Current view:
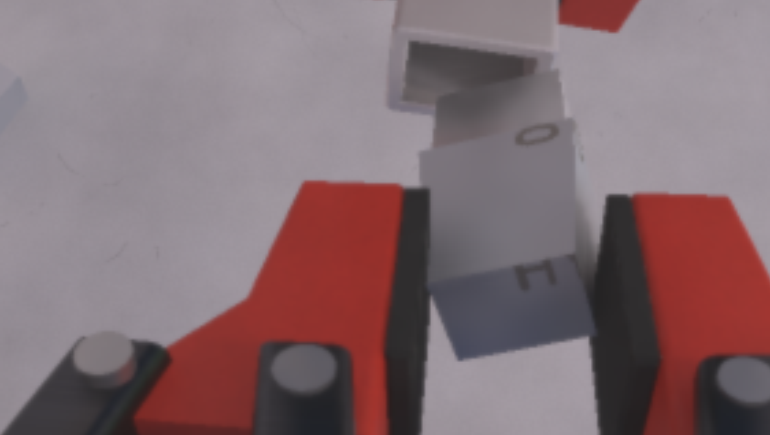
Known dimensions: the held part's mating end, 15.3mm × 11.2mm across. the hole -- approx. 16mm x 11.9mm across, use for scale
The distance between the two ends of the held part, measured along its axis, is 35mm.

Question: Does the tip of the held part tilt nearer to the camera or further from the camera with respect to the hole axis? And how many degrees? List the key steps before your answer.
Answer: If it were straight, the held part would be seen about 51° from end-on
It's seen about 31° from end-on
Its rear end leans 51 - 31 = 20° nearer to the camera, so its tip points further from the camera
Answer: further, 20°
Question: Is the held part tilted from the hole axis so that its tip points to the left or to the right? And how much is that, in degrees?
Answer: left, 2°
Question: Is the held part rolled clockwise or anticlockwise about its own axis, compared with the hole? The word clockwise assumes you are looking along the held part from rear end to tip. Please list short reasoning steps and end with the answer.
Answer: Across its tip, its midline runs from [452, 131] to [566, 105]
Matched to the hole, that would run from [451, 110] to [566, 126]
So it's rolled about 24° anticlockwise
Answer: anticlockwise
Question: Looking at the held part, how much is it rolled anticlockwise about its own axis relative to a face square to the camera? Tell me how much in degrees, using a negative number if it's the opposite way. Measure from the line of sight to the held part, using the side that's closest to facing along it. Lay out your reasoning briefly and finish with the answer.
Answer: Across its tip, its midline runs from [452, 131] to [566, 105]
Square to the camera, that would run from [450, 120] to [567, 117]
So it's rolled about 13° anticlockwise
Answer: +13
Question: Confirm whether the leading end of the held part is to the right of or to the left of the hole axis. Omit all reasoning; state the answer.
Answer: right
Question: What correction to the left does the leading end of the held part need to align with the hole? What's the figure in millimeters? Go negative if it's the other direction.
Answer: +5.6
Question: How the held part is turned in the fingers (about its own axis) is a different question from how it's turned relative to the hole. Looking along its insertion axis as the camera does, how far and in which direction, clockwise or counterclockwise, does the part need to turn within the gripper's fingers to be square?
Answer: It needs to turn 17° clockwise in the fingers.
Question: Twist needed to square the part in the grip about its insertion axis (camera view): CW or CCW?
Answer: CW
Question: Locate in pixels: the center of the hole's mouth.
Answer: [467, 82]
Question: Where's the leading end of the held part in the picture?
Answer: [509, 118]
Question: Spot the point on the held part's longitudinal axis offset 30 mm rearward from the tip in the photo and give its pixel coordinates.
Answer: [512, 276]
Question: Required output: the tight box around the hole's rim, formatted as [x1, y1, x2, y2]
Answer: [401, 42, 537, 119]
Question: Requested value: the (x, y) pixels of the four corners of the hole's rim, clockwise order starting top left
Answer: [408, 42], [537, 60], [521, 119], [401, 103]
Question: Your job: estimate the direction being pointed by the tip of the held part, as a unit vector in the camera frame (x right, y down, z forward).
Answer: [0.02, -0.57, 0.82]
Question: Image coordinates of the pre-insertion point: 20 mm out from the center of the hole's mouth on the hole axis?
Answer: [454, 214]
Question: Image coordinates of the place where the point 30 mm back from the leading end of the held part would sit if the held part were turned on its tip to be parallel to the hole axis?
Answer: [495, 338]
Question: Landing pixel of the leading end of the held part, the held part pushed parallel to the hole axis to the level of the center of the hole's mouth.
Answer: [510, 88]
